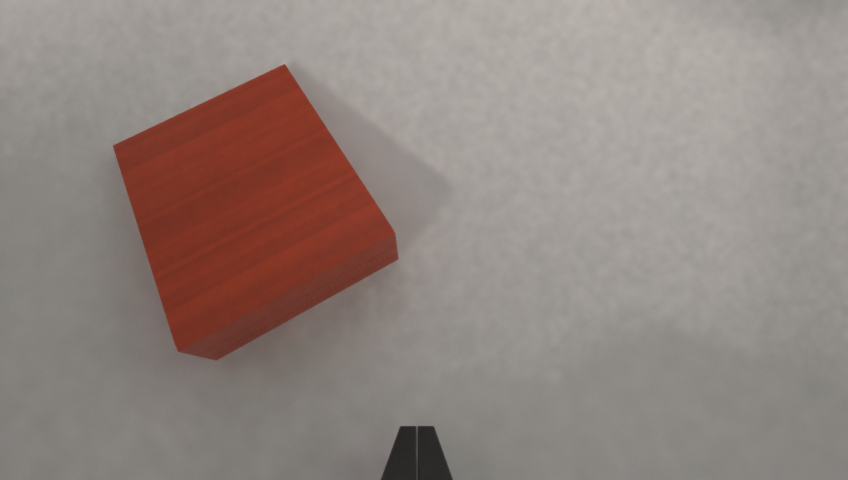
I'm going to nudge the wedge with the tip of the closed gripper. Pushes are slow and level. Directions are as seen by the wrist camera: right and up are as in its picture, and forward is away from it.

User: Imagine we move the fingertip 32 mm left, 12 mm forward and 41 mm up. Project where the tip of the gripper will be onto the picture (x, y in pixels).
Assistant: [287, 255]

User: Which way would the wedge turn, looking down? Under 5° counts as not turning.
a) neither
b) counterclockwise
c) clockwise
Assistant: a
